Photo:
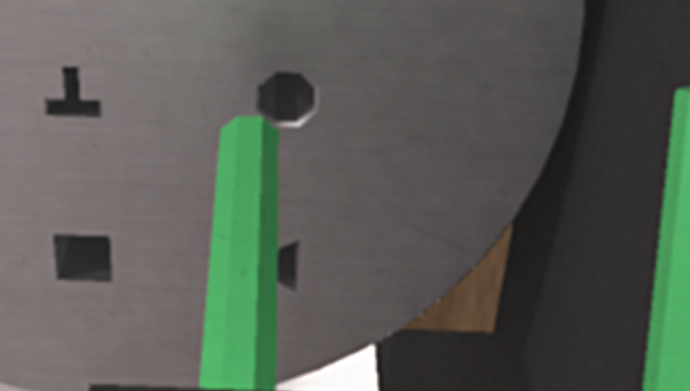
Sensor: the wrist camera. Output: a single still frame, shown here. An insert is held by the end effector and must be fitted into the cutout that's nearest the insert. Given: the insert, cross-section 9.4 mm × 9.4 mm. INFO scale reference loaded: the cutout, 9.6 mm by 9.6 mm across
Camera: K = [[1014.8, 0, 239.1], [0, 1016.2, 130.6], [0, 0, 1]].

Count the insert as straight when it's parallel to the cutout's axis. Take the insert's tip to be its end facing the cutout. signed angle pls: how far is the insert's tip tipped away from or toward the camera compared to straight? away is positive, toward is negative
-9.2°

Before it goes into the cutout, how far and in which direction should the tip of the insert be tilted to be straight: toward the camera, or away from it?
9.2° away from the camera

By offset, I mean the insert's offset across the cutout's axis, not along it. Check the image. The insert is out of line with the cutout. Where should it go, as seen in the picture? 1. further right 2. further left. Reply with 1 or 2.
1

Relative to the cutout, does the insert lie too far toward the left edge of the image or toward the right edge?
It lies too far toward the left edge.

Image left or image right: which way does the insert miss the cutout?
Image left
